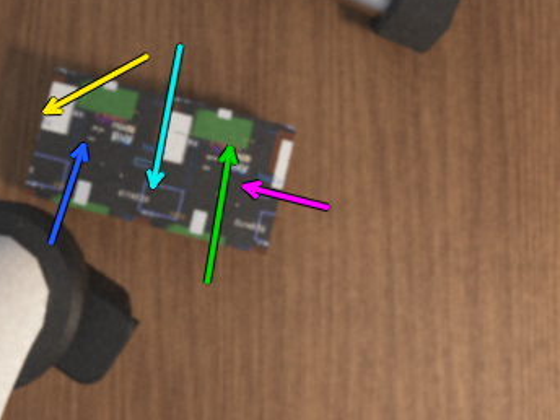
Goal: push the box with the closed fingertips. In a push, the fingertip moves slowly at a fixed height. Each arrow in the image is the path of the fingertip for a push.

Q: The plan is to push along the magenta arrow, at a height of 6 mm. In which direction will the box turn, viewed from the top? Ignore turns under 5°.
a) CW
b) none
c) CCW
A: b
